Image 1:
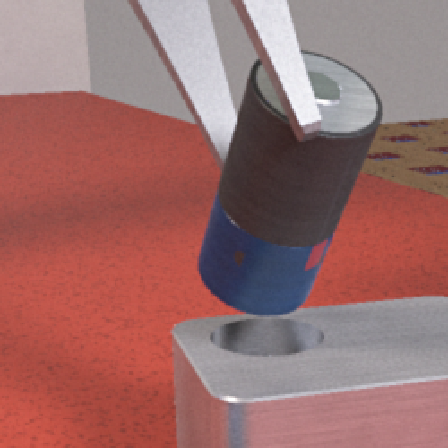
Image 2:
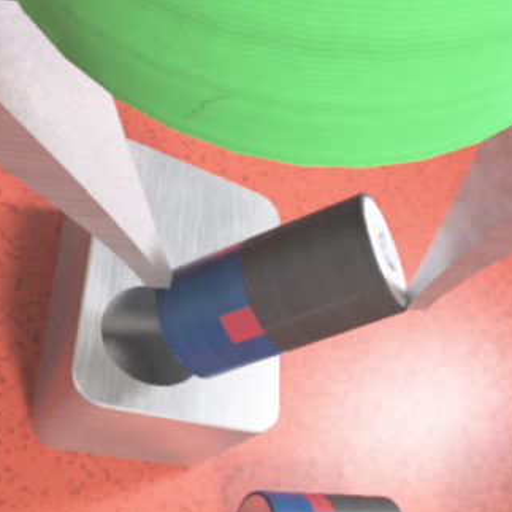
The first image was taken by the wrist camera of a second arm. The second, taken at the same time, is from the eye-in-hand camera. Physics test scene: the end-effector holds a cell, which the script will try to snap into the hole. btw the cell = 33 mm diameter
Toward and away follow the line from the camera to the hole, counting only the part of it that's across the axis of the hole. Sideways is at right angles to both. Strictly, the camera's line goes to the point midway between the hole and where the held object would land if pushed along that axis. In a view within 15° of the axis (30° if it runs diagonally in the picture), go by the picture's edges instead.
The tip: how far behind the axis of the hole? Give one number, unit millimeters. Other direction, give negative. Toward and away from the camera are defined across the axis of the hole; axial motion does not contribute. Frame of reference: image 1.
-3.7
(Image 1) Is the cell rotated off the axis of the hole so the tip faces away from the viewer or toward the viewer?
Away
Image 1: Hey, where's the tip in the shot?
[254, 274]
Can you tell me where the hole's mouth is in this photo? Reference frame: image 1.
[267, 336]
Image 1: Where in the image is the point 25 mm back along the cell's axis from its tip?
[277, 207]
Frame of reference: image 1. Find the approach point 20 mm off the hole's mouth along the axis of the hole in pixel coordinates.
[266, 269]
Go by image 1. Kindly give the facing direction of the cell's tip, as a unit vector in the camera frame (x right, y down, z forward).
[-0.27, 0.59, 0.76]
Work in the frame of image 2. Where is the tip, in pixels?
[190, 324]
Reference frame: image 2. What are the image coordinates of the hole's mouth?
[156, 335]
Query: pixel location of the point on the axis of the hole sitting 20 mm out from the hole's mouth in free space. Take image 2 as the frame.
[183, 308]
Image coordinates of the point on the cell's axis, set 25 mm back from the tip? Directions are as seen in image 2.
[266, 296]
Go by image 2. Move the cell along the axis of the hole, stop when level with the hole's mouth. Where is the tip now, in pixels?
[163, 349]
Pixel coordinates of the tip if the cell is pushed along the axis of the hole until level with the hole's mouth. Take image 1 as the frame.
[255, 340]
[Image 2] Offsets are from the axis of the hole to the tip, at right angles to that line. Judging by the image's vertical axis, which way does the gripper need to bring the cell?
Up
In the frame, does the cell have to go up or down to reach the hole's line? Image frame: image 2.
It has to go up in the frame.
